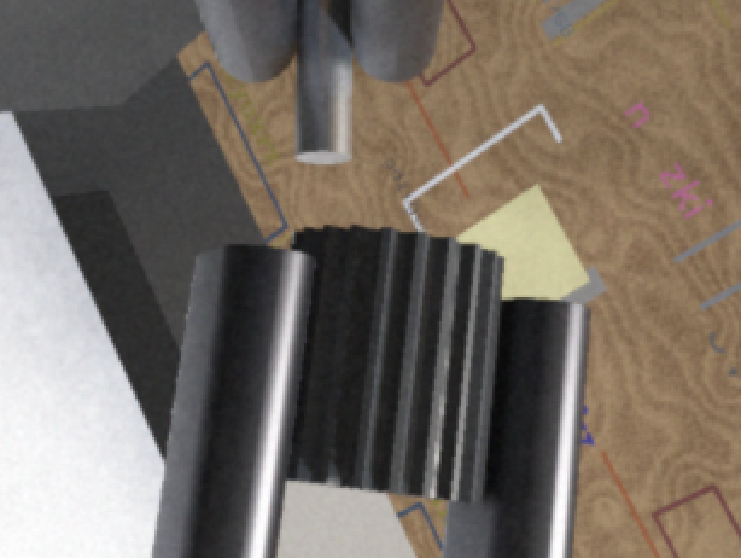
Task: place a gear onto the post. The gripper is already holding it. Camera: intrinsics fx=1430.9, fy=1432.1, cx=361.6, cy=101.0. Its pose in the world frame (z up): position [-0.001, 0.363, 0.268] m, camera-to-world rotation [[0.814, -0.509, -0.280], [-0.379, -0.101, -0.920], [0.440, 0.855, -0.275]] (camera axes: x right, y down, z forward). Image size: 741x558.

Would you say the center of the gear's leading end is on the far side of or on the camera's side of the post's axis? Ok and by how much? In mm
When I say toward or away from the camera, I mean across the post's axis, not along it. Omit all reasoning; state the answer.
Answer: 0.8 mm to the far side
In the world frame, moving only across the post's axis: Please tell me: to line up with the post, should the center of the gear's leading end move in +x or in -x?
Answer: -x
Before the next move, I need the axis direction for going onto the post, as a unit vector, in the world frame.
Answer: [0.42, -0.14, -0.90]
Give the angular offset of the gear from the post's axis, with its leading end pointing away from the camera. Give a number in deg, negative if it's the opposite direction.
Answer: 0
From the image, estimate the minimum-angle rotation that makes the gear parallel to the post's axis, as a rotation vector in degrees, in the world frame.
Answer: [3, 6, 1]
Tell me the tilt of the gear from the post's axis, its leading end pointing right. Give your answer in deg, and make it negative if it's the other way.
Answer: 7
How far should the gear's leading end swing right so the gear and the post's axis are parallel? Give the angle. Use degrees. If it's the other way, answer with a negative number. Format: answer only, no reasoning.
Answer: -7
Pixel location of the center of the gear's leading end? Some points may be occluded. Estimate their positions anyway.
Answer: (397, 248)
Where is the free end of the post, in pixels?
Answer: (323, 157)
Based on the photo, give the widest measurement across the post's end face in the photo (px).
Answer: 56
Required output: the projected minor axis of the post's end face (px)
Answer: 13
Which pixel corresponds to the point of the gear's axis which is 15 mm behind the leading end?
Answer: (379, 407)
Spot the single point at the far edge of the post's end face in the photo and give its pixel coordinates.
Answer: (324, 164)
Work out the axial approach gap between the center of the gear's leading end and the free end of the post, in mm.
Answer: 8.7
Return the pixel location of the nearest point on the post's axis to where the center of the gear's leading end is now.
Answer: (322, 247)
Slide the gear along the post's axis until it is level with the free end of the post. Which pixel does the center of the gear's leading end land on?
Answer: (397, 159)
